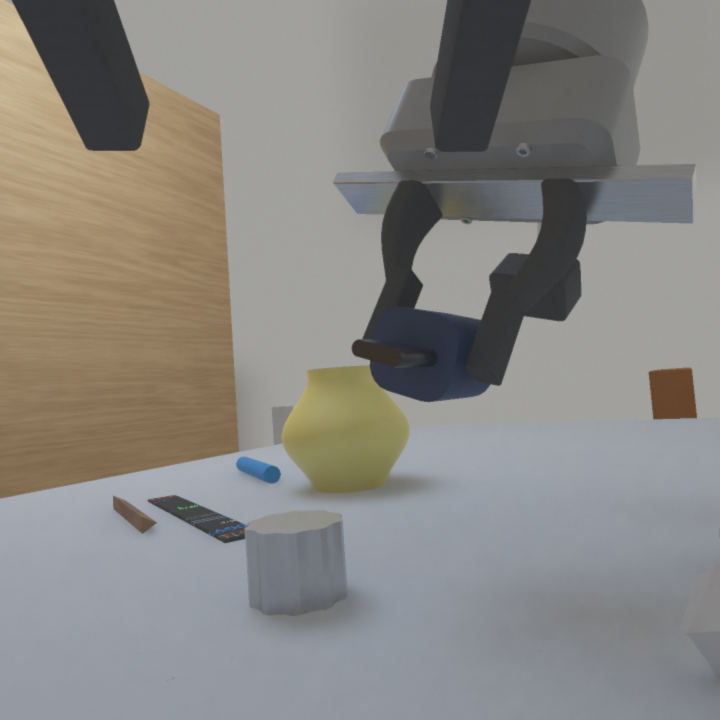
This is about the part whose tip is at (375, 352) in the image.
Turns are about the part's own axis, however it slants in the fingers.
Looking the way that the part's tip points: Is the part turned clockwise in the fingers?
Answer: No
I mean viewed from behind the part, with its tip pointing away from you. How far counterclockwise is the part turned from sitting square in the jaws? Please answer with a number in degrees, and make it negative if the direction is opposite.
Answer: 3
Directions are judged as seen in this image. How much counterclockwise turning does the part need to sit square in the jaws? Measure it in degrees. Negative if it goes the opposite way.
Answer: 3
